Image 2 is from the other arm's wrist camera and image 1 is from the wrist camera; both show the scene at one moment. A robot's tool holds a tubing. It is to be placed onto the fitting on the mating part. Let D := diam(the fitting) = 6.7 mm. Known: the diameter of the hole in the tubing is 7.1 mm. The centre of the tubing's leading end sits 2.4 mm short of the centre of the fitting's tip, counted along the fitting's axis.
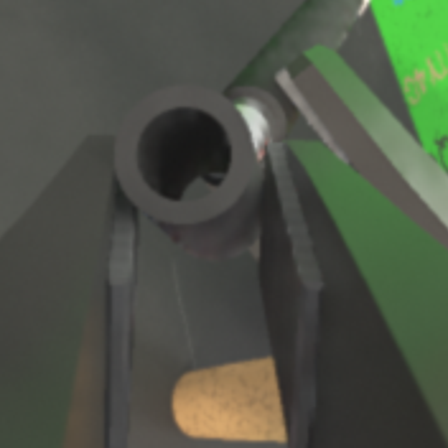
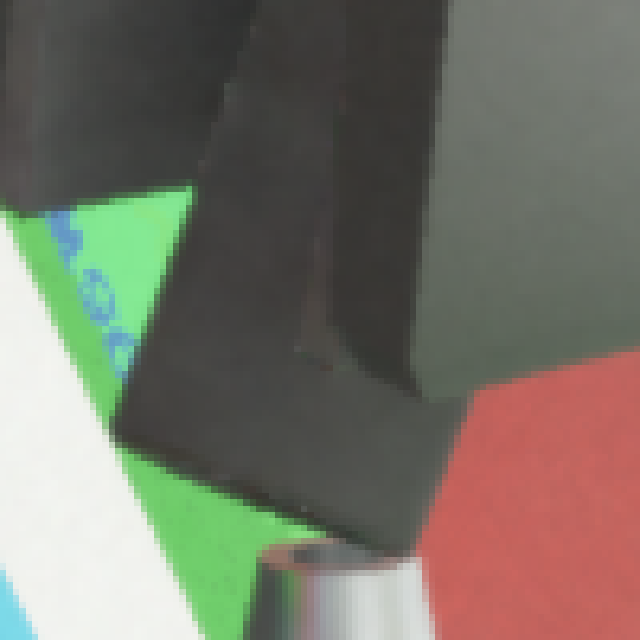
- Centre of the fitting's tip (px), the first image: (219, 162)
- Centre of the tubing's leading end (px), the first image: (215, 208)
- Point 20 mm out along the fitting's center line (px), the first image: (172, 226)
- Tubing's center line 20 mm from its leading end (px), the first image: (197, 177)
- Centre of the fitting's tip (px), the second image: (337, 554)
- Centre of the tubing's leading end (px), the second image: (258, 500)
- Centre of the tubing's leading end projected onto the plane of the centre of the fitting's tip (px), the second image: (258, 578)
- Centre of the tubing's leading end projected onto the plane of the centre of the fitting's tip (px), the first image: (220, 200)

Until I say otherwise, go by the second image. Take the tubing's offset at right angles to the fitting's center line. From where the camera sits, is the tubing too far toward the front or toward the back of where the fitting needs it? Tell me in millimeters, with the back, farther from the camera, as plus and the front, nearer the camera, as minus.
-3 mm

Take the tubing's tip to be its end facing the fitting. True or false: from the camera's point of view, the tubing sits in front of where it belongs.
True

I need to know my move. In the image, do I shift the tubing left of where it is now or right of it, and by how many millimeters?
Right of it, 3 mm

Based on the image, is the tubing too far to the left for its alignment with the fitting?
Yes

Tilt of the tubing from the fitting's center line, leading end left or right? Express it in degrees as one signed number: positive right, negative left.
-21

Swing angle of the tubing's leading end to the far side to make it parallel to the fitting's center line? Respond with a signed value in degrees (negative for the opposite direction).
16

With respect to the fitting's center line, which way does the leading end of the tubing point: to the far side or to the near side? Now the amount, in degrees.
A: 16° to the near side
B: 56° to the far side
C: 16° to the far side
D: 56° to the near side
A
